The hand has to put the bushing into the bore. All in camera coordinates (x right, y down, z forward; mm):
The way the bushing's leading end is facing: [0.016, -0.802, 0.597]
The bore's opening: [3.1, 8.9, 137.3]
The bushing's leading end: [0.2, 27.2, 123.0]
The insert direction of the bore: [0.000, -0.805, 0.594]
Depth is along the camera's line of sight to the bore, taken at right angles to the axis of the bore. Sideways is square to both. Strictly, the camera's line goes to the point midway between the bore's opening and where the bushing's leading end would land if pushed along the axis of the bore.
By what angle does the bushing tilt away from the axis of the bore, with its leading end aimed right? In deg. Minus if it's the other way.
1

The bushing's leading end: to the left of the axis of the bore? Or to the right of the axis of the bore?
left

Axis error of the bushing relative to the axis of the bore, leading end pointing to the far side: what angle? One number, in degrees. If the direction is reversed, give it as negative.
0

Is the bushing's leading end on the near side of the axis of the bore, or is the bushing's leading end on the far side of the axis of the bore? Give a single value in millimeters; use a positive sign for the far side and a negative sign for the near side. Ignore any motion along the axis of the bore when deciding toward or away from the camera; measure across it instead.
-0.7
